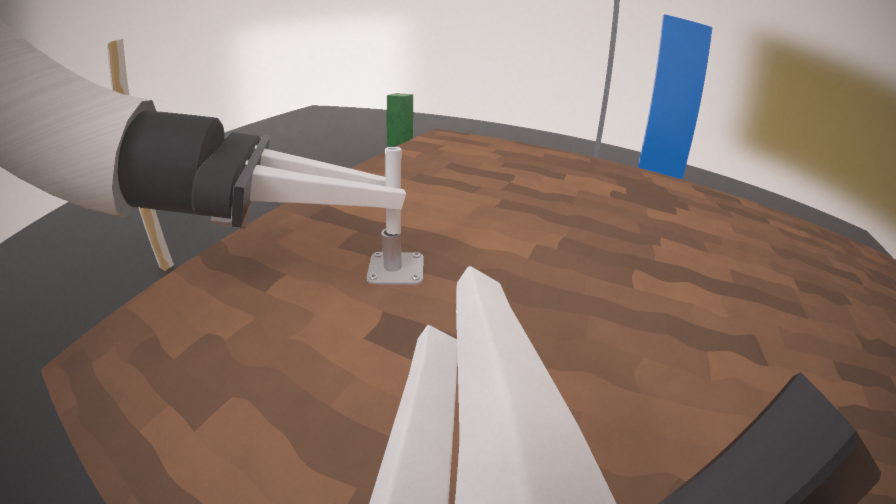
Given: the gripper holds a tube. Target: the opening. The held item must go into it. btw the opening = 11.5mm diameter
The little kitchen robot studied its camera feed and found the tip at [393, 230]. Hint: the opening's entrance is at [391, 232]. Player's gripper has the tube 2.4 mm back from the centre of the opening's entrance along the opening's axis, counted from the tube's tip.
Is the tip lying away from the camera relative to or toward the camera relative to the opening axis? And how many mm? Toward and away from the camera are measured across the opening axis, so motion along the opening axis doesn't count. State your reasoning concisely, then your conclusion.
Tip at [393, 230], opening at [391, 232]
Gap along the axis ≈ 2.4 mm
Pushed straight in, it lands at [393, 233]
Its miss has a component of 1.6 px toward the camera
Scale that way ≈ 0.67 px/mm
Offset = 1.6 / 0.67 = 2.4 mm
Answer: Toward, 2.4 mm
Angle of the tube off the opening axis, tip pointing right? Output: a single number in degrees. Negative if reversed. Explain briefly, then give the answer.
Tip at [393, 230]
50 mm back along its center line: [393, 164]
If it were straight, that would be at [391, 165]
The difference has a component of 1.6 px right
At about 1.49 px/mm, that's 1.6 / 1.49 = 1.1 mm
Its upper end leans asin(1.1 / 50) = 1° that way, so its tip points left
Answer: -1
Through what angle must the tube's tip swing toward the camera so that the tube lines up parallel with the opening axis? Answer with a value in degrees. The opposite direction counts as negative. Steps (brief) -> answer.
If it were straight, the tube would be seen about 61° from end-on
It's seen about 63° from end-on
Its upper end leans 63 - 61 = 2° away from the camera, so its tip points toward the camera
Answer: -2
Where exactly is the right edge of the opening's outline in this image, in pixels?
[398, 231]
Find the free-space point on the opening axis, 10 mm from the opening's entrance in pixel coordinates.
[390, 220]
